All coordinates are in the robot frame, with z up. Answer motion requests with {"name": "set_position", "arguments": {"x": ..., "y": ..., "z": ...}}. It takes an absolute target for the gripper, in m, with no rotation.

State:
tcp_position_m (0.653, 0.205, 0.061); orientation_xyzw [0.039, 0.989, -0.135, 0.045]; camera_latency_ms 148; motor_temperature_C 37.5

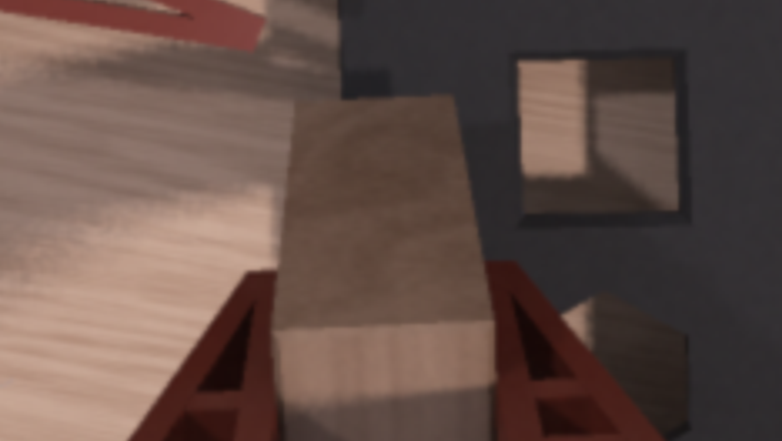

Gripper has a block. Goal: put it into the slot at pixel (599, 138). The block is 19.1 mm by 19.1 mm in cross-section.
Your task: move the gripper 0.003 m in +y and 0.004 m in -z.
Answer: {"name": "set_position", "arguments": {"x": 0.653, "y": 0.208, "z": 0.057}}
